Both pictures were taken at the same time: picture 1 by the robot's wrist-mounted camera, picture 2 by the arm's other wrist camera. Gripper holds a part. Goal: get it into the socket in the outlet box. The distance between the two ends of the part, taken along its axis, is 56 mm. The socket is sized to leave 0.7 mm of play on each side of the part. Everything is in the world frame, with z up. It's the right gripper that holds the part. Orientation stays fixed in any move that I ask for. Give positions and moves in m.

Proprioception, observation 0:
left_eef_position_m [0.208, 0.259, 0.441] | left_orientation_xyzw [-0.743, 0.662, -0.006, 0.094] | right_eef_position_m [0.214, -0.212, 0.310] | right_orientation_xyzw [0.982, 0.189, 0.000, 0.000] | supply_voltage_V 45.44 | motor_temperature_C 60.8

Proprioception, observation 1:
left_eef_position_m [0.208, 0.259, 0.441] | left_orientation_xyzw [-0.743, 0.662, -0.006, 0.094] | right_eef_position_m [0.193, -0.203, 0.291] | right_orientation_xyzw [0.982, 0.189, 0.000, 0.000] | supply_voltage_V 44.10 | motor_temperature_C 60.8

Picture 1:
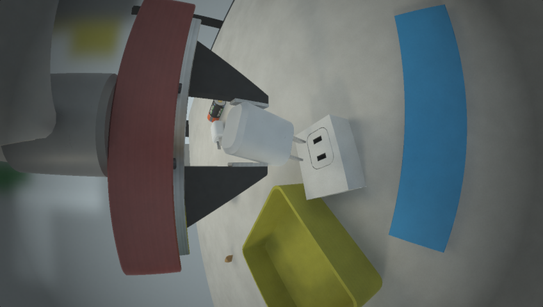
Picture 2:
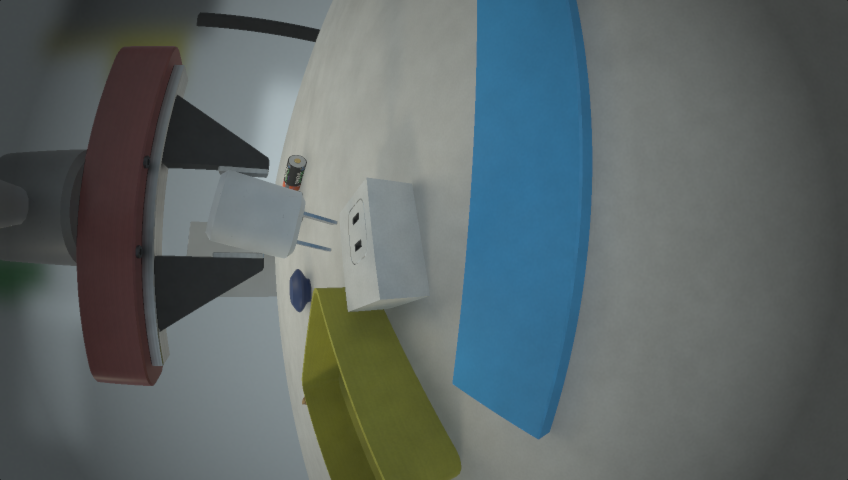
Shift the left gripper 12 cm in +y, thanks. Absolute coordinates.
[0.208, 0.379, 0.441]
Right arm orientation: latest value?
[0.982, 0.189, 0.000, 0.000]
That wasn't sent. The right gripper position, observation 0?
[0.214, -0.212, 0.310]
